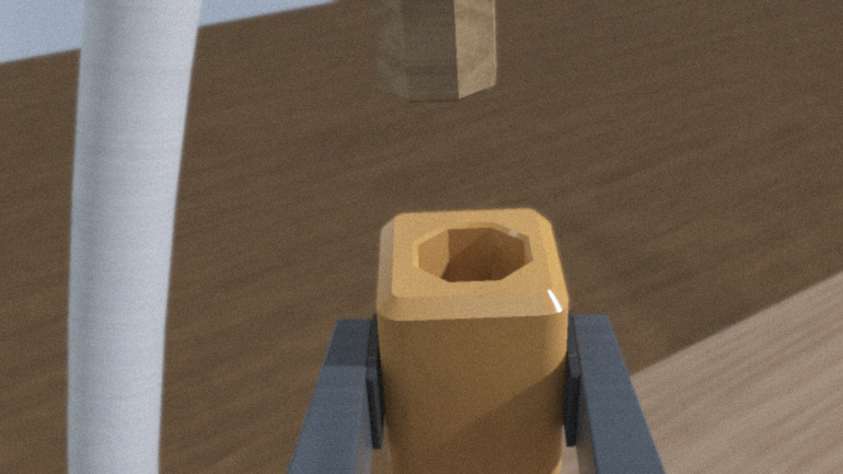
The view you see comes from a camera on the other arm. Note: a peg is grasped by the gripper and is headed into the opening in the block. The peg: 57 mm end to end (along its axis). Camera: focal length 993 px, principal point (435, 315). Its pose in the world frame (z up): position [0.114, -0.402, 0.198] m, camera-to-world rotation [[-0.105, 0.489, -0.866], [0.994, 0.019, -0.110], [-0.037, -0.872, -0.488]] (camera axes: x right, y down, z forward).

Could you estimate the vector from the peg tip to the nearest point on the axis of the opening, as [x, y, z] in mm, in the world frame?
[-2.6, 3.9, 0.2]
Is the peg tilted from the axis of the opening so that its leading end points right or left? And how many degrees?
Right, 1°
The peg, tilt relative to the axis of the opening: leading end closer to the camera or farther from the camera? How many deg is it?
Farther, 1°
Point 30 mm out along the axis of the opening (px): (468, 60)
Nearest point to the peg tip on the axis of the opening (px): (468, 75)
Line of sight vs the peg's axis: 68°
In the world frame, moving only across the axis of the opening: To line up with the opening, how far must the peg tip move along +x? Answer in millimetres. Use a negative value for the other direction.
-2.6
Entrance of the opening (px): (471, 250)
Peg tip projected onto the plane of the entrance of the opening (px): (445, 258)
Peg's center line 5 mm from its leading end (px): (436, 46)
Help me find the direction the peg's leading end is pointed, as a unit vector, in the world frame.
[-0.10, 0.01, -0.99]
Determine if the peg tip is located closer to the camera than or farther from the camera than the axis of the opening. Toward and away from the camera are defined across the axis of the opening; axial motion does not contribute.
Closer
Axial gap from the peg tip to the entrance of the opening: 27.8 mm
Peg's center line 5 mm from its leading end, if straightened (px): (437, 46)
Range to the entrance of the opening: 15.3 cm
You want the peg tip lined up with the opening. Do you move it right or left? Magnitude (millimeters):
Right, 4.1 mm
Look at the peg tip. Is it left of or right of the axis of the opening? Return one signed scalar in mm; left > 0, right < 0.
+4.1
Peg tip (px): (438, 82)
